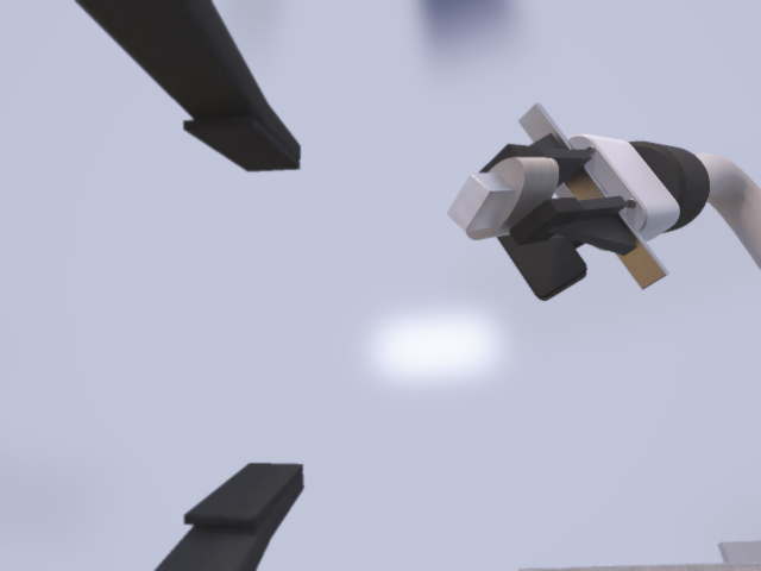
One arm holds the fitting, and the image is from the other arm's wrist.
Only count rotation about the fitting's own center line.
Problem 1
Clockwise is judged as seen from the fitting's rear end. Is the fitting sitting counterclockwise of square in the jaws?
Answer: No

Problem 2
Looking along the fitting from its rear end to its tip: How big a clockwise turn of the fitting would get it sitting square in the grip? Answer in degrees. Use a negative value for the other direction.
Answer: -14

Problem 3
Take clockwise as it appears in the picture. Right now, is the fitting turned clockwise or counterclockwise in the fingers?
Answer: Counterclockwise

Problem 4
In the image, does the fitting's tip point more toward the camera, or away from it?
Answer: Toward

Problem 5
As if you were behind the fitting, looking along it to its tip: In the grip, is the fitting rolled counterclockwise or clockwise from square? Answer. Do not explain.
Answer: Clockwise
